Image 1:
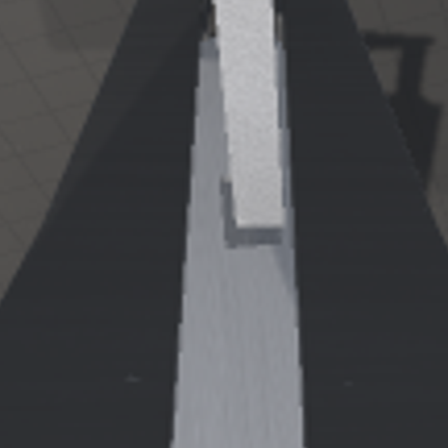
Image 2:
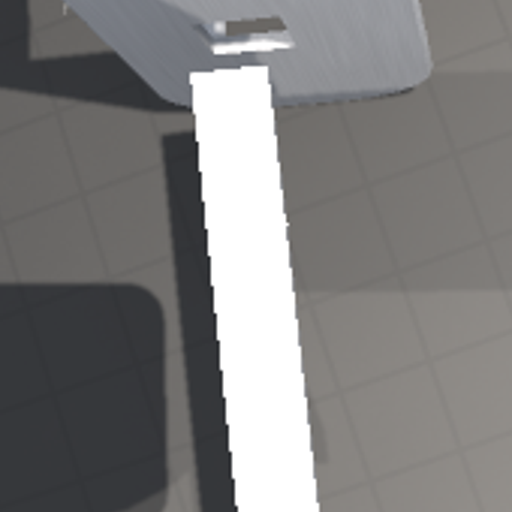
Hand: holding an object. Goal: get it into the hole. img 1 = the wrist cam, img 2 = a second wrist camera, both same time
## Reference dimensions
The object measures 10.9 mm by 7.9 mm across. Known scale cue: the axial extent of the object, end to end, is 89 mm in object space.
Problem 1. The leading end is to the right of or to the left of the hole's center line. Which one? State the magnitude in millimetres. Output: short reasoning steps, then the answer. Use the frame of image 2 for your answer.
Leading end at [232, 82], hole at [245, 36]
Gap along the axis ≈ 5.1 mm
Pushed straight in, it lands at [230, 37]
Its miss has a component of 15.3 px left
Scale that way ≈ 9.23 px/mm
Offset = 15.3 / 9.23 = 1.7 mm
Answer: left, 1.7 mm
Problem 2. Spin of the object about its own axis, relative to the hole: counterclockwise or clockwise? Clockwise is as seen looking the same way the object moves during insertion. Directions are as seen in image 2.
clockwise
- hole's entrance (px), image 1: [249, 209]
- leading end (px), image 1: [259, 193]
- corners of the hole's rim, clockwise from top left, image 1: [219, 176], [272, 172], [281, 243], [225, 248]
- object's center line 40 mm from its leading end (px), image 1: [249, 47]
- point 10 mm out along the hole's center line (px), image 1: [250, 177]
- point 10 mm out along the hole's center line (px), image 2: [250, 126]
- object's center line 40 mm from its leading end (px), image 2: [273, 455]
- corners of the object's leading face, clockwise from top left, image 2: [191, 74], [266, 65], [271, 90], [200, 98]
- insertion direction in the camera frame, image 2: [-0.06, -0.98, 0.17]
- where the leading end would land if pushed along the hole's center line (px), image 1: [259, 209]
